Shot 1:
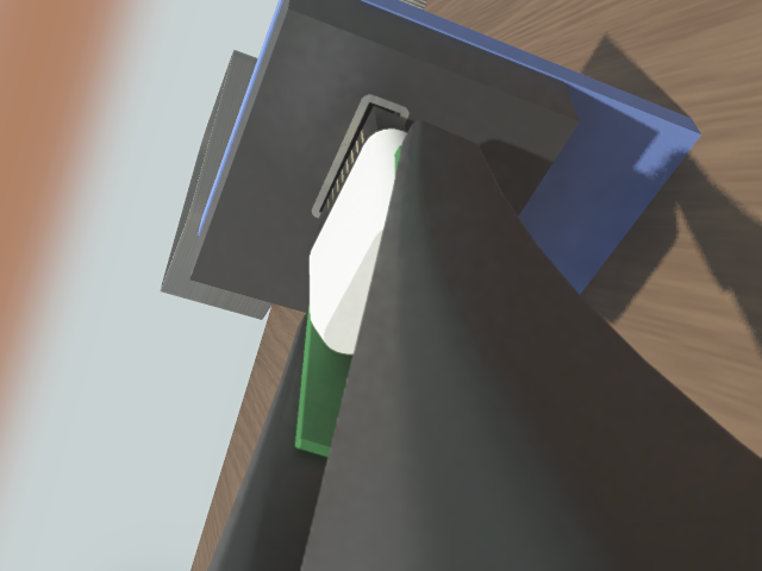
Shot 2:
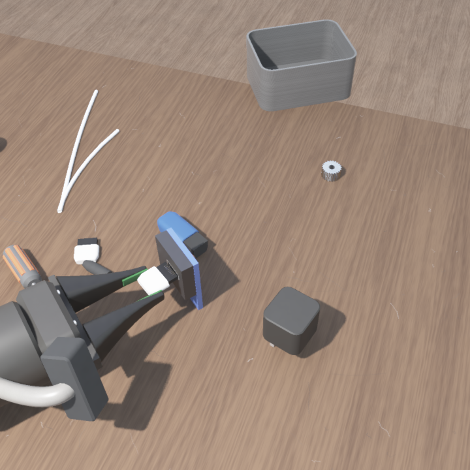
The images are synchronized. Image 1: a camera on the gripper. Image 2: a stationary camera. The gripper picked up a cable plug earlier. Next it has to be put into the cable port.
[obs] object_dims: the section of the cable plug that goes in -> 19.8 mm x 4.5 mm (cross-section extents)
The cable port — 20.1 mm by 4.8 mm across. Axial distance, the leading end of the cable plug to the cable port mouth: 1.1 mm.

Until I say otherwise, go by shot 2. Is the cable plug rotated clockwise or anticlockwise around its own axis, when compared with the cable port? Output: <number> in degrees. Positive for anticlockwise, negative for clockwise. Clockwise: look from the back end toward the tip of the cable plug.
-3

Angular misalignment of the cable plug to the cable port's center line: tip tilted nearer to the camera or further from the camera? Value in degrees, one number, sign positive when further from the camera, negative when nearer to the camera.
3

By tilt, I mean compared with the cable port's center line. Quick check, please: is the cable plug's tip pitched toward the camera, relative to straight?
No

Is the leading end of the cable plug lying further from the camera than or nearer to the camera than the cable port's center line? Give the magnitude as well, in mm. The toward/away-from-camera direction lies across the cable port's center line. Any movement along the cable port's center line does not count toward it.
0 mm

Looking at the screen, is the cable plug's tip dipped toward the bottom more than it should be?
No

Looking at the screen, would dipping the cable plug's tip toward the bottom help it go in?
Yes
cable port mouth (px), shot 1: (358, 164)
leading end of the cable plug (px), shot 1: (358, 169)
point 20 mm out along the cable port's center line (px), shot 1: (359, 250)
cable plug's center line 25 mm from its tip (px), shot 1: (370, 269)
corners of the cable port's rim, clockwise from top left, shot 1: (369, 101), (401, 113), (348, 221), (318, 211)
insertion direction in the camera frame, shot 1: [-0.03, -0.66, 0.75]
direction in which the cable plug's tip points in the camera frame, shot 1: [-0.08, -0.59, 0.80]
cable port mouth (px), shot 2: (172, 269)
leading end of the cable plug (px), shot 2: (171, 270)
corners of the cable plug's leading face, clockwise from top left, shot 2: (165, 261), (177, 275), (178, 278), (165, 264)
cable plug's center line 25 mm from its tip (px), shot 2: (148, 284)
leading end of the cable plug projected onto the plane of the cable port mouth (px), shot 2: (172, 269)
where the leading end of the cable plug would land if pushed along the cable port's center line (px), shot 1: (358, 165)

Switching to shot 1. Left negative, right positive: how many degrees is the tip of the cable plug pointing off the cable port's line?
-3°

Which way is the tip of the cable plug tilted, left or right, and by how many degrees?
Left, 3 degrees
